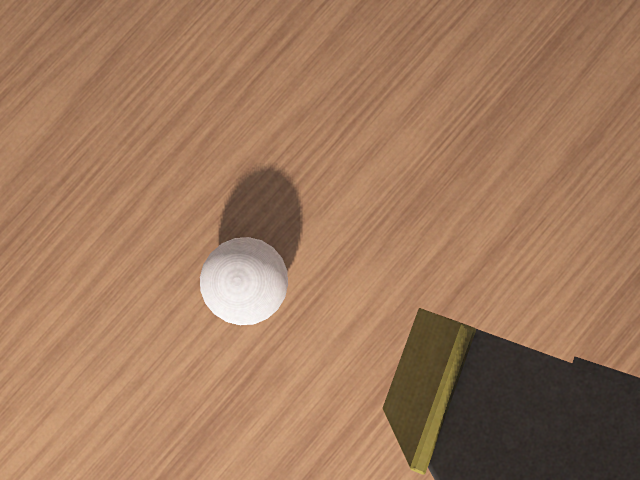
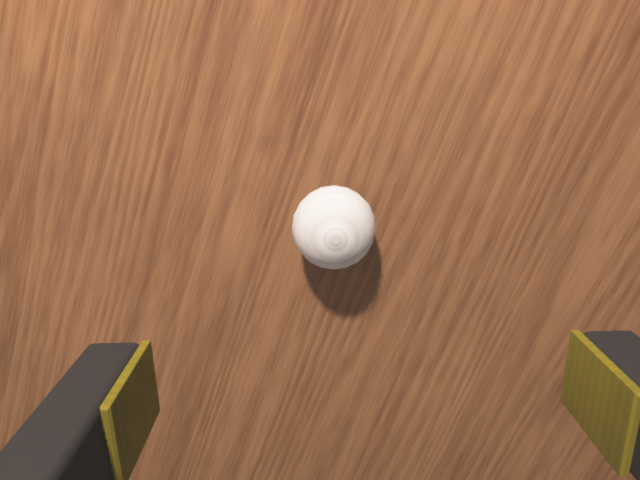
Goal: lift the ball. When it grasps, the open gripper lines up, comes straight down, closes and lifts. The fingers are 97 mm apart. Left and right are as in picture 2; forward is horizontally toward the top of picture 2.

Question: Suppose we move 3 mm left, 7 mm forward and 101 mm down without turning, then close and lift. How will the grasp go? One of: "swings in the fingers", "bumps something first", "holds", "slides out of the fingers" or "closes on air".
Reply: holds
